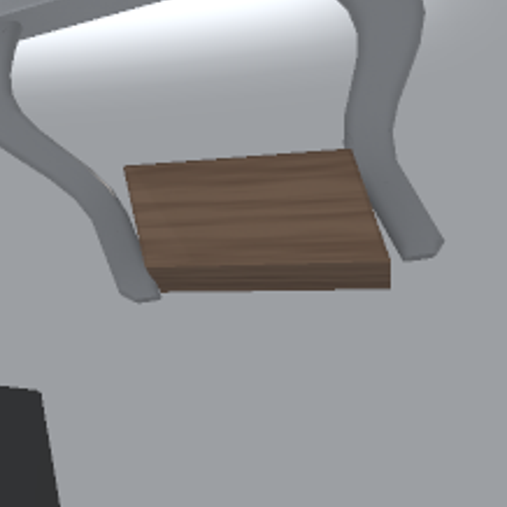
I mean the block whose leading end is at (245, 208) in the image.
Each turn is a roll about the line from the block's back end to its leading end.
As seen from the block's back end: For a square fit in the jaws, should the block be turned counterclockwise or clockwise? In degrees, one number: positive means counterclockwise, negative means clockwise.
-9
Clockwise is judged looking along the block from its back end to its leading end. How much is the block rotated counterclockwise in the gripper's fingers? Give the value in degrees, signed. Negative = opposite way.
9
